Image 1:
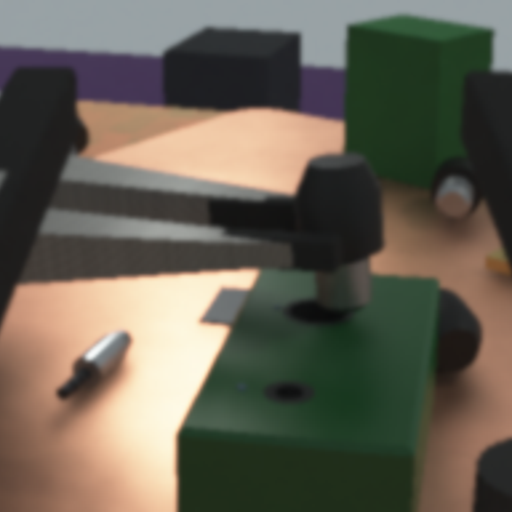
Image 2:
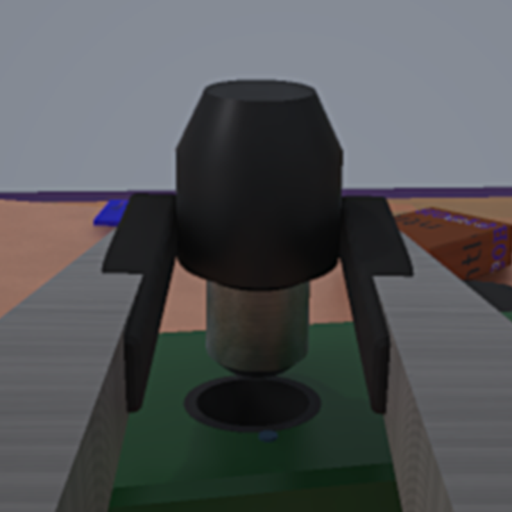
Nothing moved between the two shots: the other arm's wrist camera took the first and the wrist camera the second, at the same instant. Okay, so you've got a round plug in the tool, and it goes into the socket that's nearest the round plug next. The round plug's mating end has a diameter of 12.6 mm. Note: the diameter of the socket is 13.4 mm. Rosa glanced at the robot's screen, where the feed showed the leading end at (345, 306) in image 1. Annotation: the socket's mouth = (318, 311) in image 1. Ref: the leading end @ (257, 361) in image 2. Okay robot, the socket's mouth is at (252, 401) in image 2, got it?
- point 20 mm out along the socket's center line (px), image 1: (320, 228)
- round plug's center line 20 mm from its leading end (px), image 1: (339, 221)
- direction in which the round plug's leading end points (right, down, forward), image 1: [0.07, 0.97, 0.24]
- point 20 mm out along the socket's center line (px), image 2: (253, 239)
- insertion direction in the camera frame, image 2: [-0.02, 0.96, 0.27]
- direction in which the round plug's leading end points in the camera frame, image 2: [-0.02, 0.94, 0.35]
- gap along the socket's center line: 2.5 mm
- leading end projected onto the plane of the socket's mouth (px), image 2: (257, 379)
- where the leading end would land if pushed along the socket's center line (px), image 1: (344, 316)
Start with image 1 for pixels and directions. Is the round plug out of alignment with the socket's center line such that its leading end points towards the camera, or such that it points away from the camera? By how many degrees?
1.4° towards
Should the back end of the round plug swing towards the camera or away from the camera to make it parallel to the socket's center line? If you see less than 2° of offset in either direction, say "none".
none
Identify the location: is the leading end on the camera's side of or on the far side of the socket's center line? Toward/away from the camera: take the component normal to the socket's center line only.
camera's side
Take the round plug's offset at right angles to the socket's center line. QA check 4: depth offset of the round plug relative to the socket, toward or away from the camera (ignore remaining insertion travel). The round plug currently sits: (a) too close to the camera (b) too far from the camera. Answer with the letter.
a
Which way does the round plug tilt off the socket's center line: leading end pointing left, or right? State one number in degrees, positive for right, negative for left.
4.8
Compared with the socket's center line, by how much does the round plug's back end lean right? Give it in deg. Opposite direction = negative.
-4.8
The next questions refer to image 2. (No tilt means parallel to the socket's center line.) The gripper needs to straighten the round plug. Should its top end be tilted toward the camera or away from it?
away
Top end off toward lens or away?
toward
